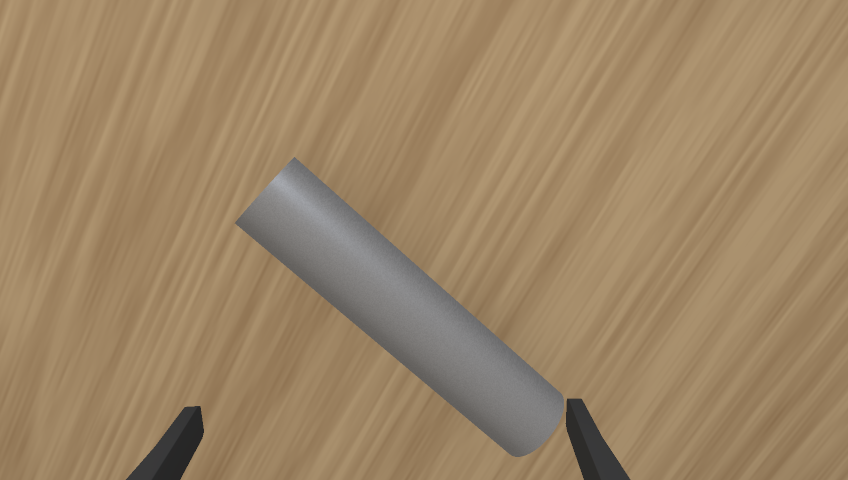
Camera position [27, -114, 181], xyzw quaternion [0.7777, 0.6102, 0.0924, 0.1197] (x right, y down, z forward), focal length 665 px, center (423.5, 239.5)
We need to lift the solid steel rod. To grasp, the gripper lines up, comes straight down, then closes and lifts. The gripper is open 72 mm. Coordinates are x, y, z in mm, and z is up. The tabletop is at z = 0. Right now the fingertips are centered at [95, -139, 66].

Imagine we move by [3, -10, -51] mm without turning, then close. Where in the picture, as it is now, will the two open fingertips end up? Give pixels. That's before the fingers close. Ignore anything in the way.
[229, 331] and [492, 326]

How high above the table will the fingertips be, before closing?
15 mm

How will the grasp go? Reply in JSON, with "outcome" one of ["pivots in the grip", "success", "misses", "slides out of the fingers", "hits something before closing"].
{"outcome": "slides out of the fingers"}
